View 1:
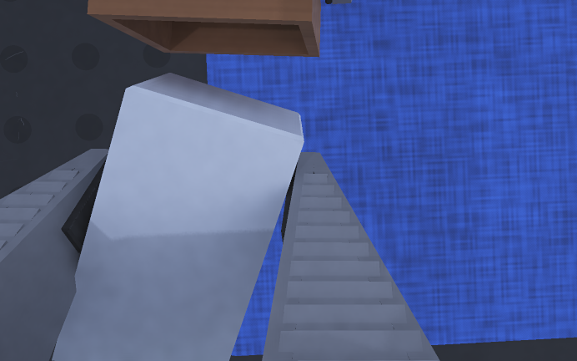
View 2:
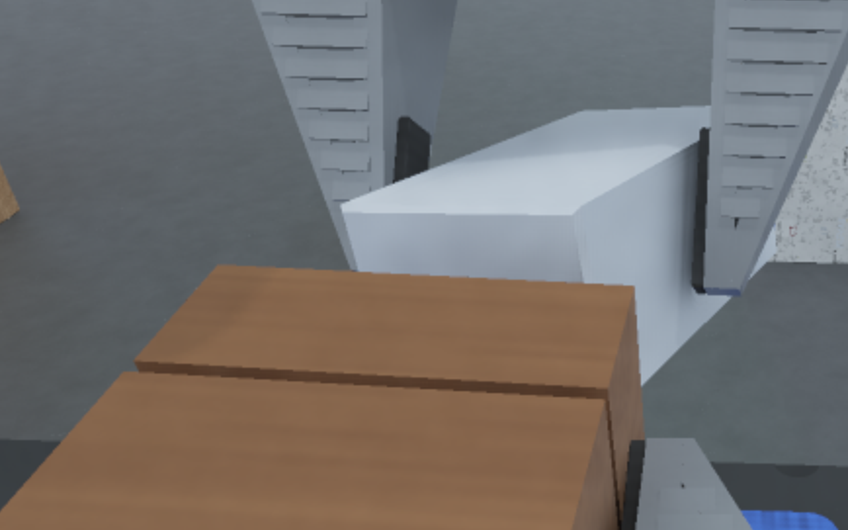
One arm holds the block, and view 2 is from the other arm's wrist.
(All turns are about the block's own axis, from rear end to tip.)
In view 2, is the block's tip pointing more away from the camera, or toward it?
Toward
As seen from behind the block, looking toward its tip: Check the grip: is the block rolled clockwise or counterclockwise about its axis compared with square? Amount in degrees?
8° clockwise
